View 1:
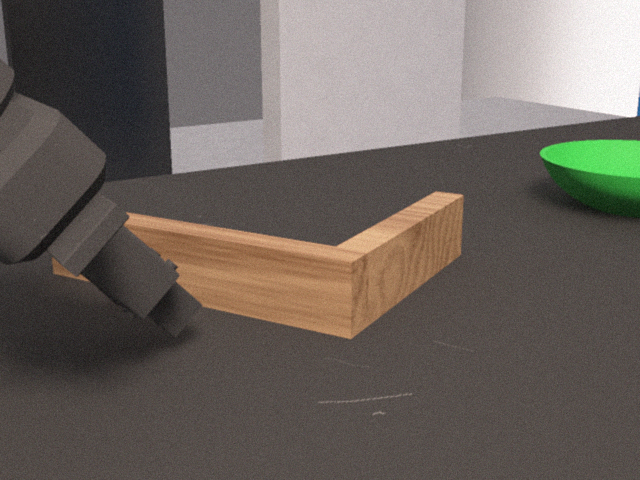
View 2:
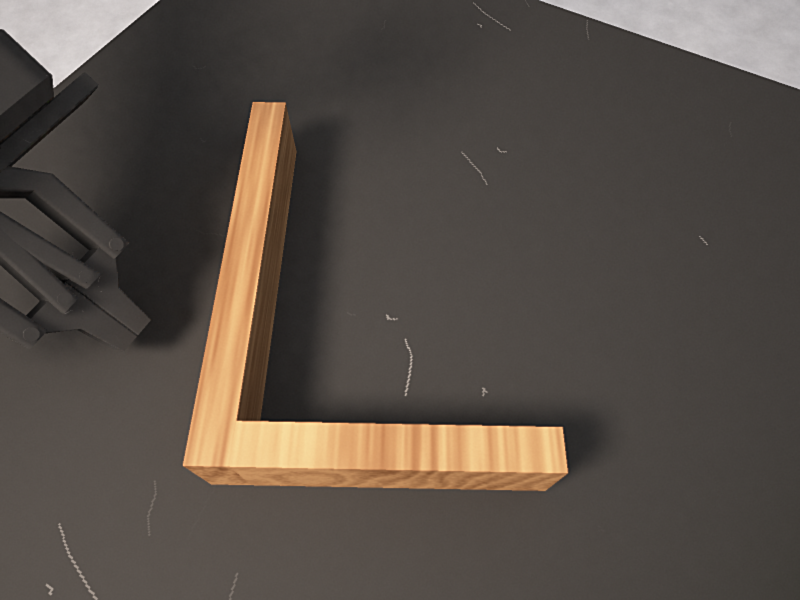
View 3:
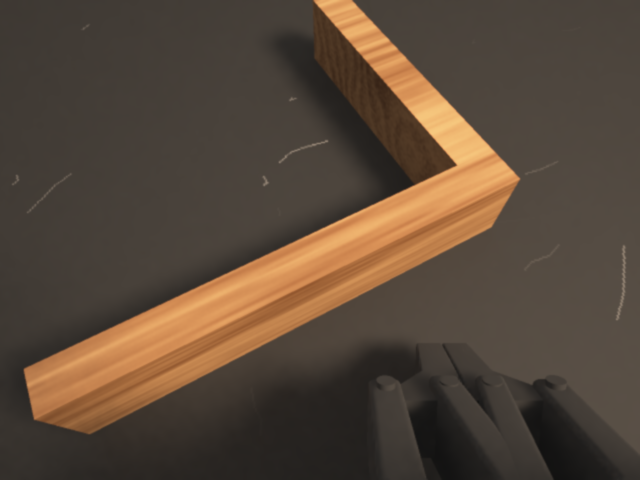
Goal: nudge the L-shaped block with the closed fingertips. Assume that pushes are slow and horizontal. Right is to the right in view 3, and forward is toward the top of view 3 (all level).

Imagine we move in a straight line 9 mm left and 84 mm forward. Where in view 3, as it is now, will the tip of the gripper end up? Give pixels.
(389, 150)

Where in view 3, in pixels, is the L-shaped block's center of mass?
(340, 197)

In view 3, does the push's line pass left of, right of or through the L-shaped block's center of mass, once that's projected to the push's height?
Right of it

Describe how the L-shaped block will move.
It slides, and turns counterclockwise by about 20° (seen from above).
